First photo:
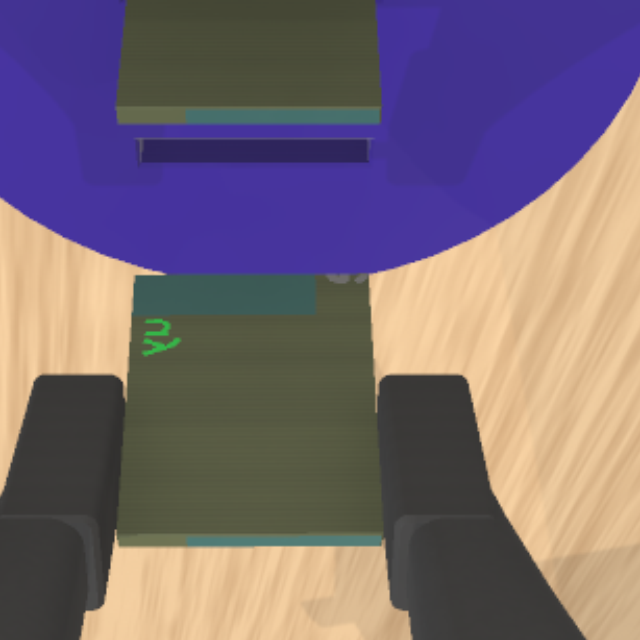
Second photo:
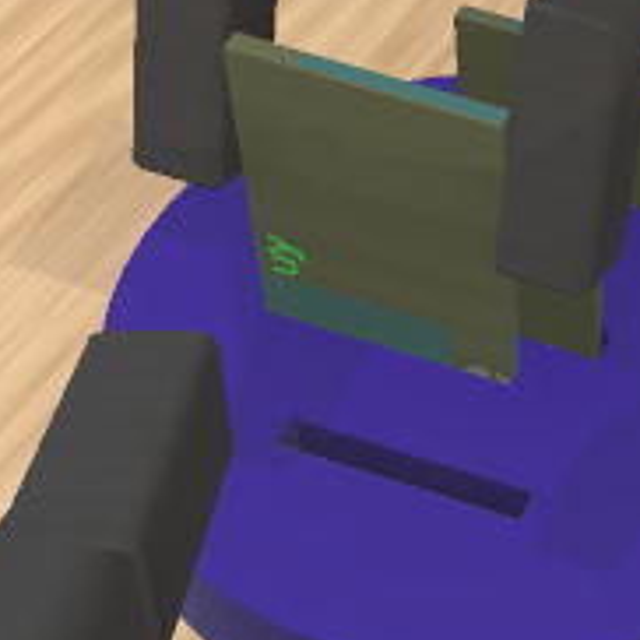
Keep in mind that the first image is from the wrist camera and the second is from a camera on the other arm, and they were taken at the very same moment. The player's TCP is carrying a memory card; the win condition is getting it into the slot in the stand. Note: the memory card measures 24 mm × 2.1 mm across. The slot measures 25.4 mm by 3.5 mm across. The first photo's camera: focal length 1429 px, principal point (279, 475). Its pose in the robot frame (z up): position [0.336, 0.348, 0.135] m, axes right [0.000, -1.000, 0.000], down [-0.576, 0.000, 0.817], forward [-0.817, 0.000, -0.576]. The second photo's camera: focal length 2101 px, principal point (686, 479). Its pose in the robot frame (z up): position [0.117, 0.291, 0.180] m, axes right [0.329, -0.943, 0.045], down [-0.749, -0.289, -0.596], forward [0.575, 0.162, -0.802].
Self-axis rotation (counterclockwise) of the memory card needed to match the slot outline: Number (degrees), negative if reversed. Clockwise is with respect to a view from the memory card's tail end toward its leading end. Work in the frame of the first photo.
0
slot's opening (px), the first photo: (254, 153)
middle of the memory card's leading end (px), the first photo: (251, 279)
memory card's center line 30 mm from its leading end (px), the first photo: (250, 523)
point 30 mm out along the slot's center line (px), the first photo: (251, 362)
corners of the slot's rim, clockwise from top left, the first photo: (138, 140), (370, 140), (368, 165), (141, 165)
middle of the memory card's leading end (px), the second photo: (391, 340)
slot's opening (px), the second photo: (405, 466)
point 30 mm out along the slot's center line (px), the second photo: (384, 258)
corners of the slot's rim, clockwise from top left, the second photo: (295, 416), (533, 490), (519, 518), (279, 442)
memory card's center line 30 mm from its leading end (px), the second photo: (368, 96)
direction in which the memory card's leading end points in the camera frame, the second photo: [-0.05, 0.59, 0.80]
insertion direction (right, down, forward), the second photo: [-0.04, 0.60, 0.80]
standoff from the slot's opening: 19.0 mm
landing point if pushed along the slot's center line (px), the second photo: (404, 466)
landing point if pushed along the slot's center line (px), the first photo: (253, 153)
